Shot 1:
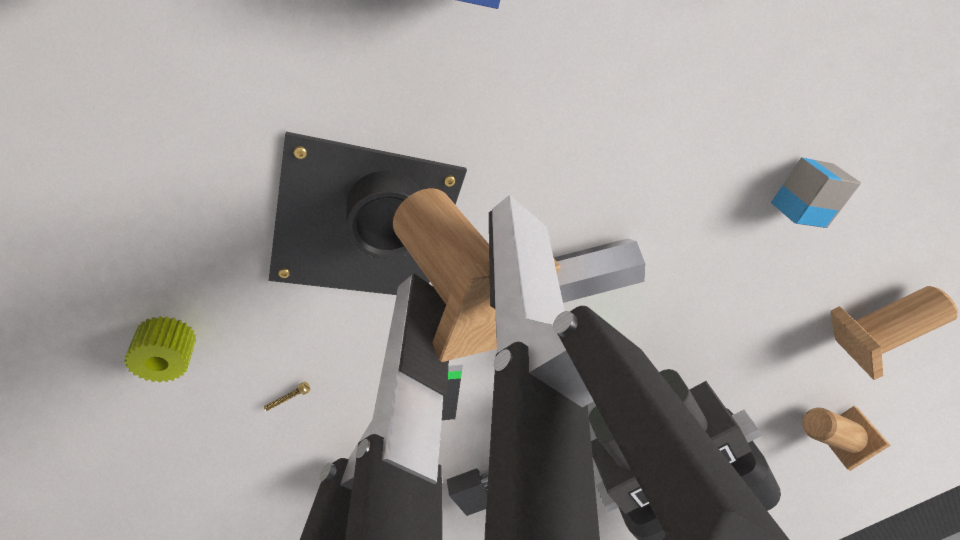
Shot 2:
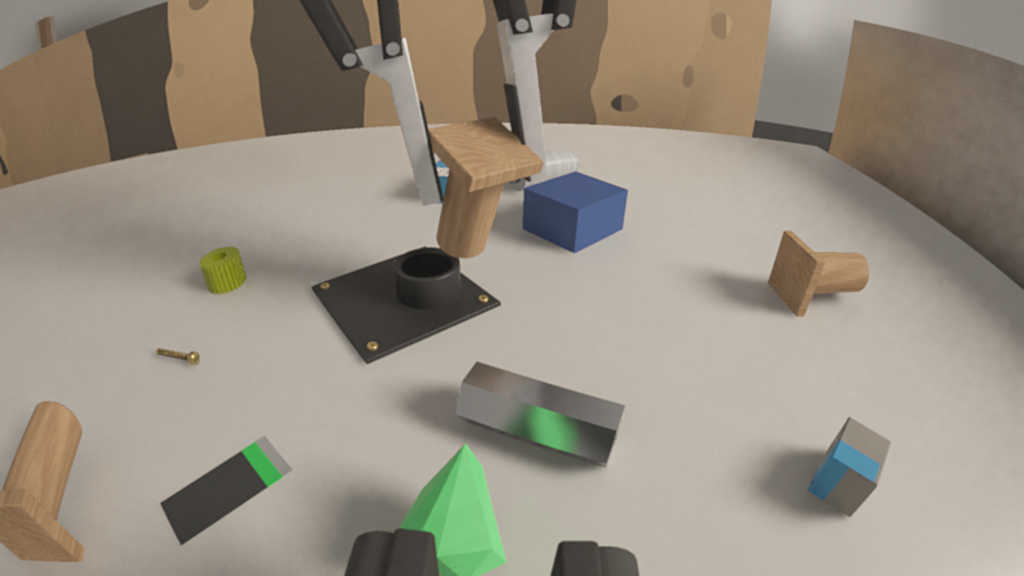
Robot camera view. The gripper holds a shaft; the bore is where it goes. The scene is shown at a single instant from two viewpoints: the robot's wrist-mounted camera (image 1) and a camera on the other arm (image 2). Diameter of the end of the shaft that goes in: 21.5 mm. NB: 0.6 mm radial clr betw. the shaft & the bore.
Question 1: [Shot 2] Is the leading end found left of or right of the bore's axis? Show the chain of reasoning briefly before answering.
Leading end at (460, 243), bore at (426, 262)
Gap along the axis ≈ 8.4 mm
Pushed straight in, it lands at (460, 260)
Its miss has a component of 34.6 px right
Scale that way ≈ 2.28 px/mm
Offset = 34.6 / 2.28 = 15.2 mm
=> right
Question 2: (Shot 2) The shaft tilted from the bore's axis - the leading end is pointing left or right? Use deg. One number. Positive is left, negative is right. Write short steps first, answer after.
Leading end at (460, 243)
50 mm back along its center line: (484, 147)
If it were straight, that would be at (457, 129)
The difference has a component of 23.8 px right
At about 2.68 px/mm, that's 23.8 / 2.68 = 8.9 mm
Its rear end leans asin(8.9 / 50) = 10° that way, so its leading end points left
=> 10
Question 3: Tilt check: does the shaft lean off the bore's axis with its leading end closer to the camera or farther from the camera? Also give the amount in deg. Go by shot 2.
18 deg farther
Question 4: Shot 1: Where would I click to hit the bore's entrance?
(388, 227)
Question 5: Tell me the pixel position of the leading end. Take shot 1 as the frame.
(419, 212)
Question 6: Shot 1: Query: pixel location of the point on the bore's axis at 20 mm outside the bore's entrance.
(392, 260)
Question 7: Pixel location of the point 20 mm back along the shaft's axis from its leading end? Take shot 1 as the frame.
(447, 248)
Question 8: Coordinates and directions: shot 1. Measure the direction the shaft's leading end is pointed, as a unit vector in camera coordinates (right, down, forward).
[-0.51, -0.63, 0.59]
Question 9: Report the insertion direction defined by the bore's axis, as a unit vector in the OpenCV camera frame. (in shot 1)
[-0.19, -0.62, 0.76]
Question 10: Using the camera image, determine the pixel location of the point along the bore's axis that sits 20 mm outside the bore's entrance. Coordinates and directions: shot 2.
(423, 221)
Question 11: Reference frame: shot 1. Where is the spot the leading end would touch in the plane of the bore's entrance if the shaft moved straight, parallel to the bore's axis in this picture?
(417, 199)
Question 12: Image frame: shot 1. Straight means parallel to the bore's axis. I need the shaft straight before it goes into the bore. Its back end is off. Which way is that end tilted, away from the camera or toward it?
Away from the camera.
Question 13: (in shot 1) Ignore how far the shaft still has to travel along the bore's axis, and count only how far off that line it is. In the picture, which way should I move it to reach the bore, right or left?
left
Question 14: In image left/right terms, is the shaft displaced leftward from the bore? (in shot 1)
No
